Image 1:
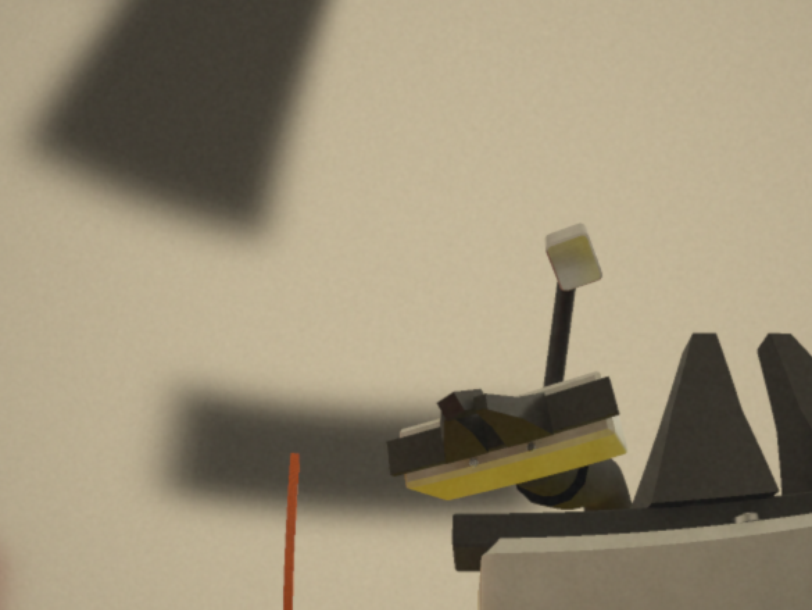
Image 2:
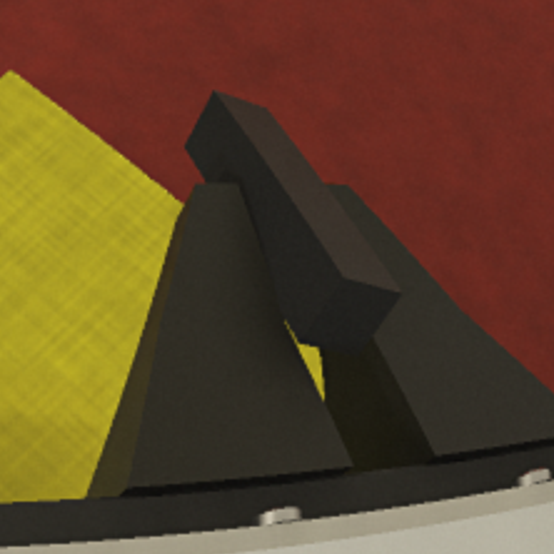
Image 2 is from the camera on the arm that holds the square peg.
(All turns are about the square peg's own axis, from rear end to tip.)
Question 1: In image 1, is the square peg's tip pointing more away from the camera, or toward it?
Toward

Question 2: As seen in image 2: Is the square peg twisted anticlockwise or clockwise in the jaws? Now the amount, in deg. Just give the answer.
16° clockwise
